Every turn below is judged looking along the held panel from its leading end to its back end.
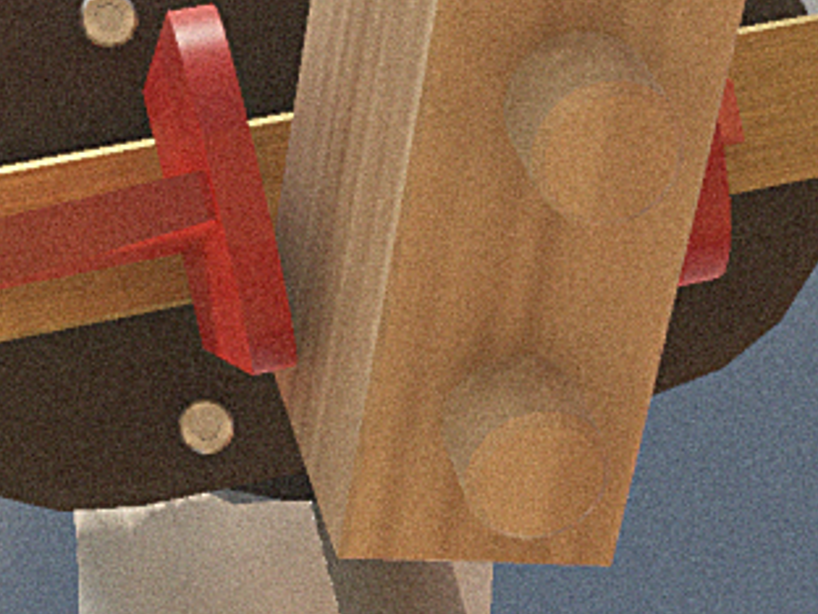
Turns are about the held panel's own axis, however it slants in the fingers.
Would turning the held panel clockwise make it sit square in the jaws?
no
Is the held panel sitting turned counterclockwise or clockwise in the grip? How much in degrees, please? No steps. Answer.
clockwise, 18°
